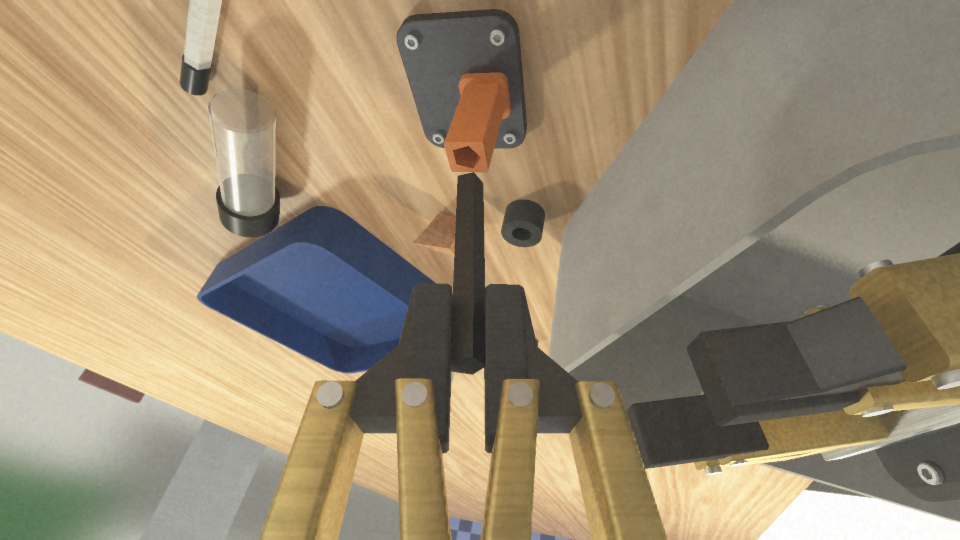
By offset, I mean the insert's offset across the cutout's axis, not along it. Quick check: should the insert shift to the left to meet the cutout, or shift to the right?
It should shift to the left.
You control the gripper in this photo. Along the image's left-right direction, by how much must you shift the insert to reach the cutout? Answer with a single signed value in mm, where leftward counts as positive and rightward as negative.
+2.9 mm
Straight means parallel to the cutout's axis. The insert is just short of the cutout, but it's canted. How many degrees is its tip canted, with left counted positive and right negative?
+10°
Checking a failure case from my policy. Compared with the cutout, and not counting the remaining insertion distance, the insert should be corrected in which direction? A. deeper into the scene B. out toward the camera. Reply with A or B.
B
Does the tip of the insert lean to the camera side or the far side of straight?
It leans to the far side, by 8°.
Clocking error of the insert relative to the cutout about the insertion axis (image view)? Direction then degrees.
CW 10 deg
